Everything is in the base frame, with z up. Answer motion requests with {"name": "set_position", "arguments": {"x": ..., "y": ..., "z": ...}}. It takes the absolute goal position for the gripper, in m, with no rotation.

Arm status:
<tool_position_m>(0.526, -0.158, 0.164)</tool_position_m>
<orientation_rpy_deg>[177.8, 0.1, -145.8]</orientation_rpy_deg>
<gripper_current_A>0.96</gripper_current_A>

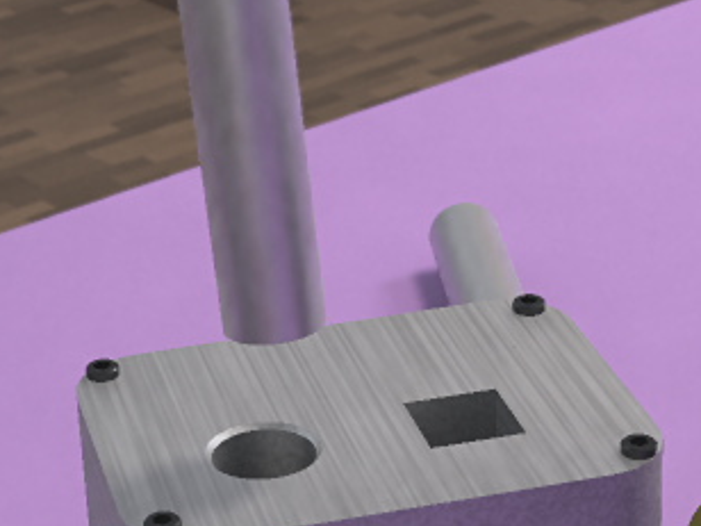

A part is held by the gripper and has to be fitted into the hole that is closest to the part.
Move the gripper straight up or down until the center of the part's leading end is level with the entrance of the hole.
{"name": "set_position", "arguments": {"x": 0.526, "y": -0.158, "z": 0.141}}
